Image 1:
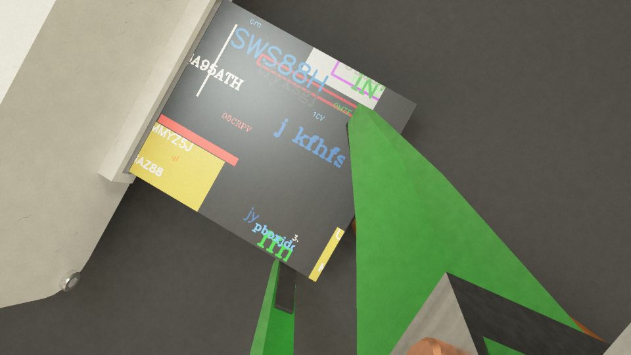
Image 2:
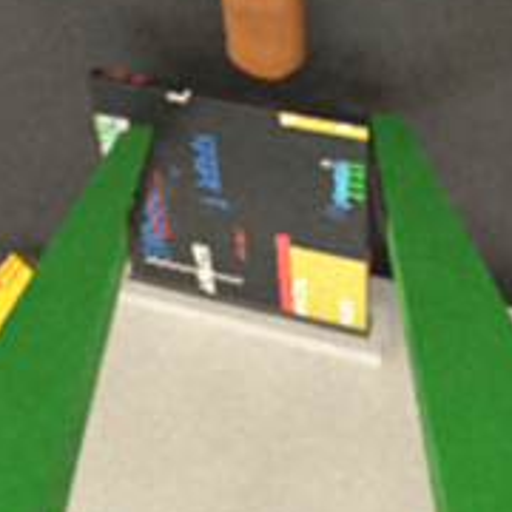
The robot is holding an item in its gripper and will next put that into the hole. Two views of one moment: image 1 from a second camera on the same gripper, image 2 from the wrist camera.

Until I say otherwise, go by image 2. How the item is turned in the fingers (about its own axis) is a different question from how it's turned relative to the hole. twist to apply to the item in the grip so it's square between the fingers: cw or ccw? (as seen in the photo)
ccw
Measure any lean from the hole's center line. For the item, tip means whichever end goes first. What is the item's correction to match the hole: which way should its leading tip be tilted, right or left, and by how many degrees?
Right, 4 degrees
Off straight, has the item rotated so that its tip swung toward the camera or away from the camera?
Toward the camera
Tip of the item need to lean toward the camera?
No
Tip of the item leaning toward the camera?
Yes
